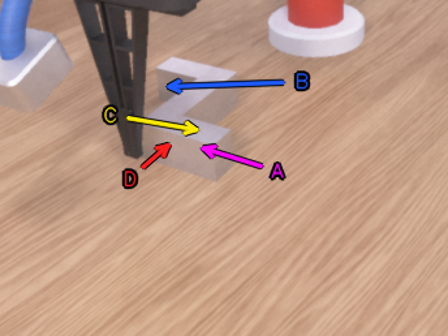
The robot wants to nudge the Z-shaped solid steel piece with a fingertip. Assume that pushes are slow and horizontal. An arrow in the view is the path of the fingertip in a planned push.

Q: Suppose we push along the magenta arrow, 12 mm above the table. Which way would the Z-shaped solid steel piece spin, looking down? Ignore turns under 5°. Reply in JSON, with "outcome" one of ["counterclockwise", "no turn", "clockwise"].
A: {"outcome": "clockwise"}
